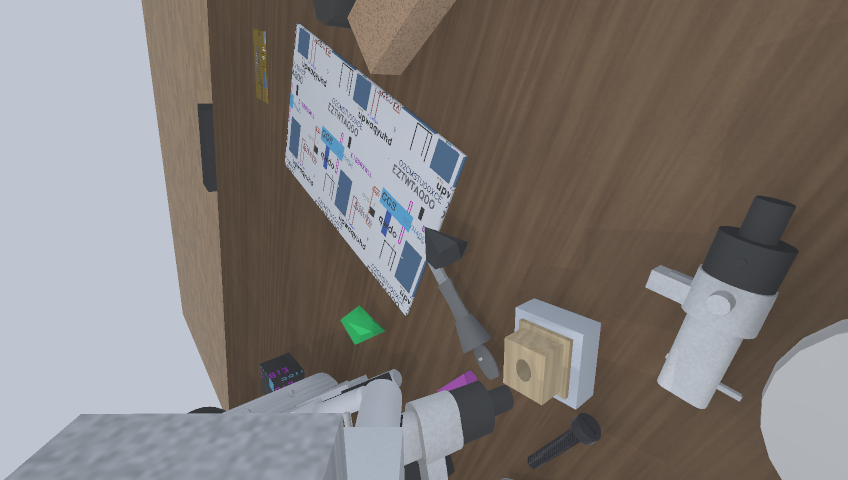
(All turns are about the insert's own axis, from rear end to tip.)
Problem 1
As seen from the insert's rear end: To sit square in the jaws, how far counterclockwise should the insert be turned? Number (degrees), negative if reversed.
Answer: -17
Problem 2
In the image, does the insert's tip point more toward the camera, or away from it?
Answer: Away
